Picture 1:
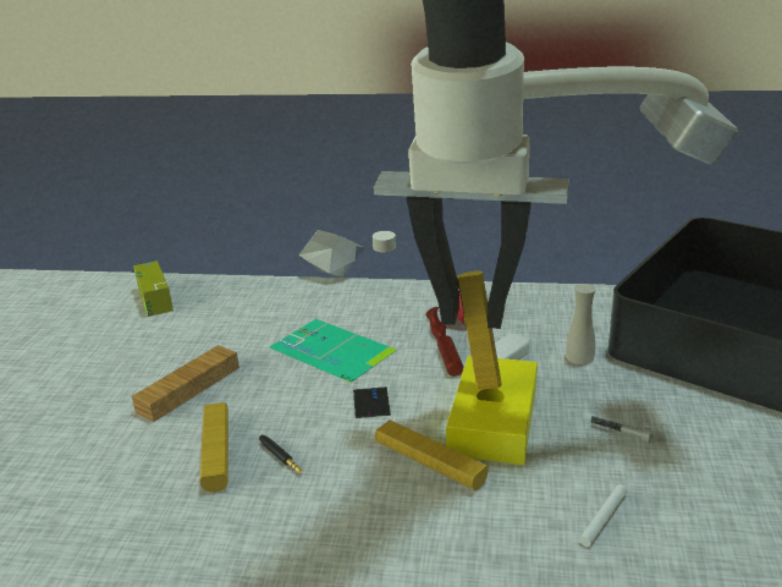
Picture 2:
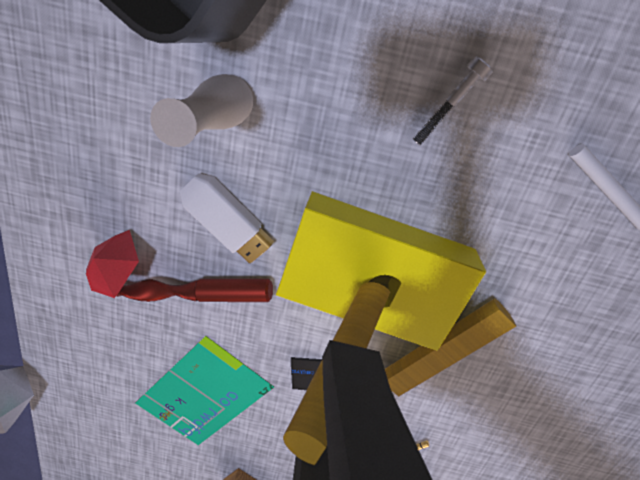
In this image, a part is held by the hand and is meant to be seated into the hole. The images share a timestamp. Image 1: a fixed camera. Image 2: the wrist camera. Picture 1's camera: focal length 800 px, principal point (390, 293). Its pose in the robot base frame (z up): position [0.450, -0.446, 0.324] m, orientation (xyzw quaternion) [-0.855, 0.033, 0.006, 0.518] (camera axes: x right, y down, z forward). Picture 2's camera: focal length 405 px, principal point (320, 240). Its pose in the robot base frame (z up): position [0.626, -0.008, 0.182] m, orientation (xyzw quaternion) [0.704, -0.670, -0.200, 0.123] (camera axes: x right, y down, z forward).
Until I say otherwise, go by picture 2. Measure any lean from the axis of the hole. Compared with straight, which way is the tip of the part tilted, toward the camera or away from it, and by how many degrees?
Toward the camera, 6°

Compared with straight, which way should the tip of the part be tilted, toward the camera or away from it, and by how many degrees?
Away from the camera, 6°

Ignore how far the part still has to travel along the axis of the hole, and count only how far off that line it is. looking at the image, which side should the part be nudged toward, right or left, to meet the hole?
right

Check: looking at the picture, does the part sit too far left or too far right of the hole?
Too far left

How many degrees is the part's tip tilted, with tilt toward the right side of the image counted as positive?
17°

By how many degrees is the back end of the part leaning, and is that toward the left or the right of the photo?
17°, toward the left.
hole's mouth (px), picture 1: (490, 396)
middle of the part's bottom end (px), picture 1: (489, 386)
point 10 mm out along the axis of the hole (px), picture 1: (490, 383)
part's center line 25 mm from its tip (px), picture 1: (483, 349)
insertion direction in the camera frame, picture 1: [0.04, 0.89, 0.46]
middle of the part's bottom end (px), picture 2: (375, 297)
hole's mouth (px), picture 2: (384, 291)
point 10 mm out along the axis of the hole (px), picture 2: (385, 303)
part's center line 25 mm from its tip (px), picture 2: (357, 335)
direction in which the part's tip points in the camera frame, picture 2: [0.39, -0.52, 0.76]
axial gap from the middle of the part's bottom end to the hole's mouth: 5.1 mm
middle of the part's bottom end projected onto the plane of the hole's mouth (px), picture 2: (375, 290)
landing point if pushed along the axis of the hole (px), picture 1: (489, 392)

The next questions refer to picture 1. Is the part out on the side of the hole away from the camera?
Yes

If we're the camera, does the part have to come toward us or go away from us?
toward us
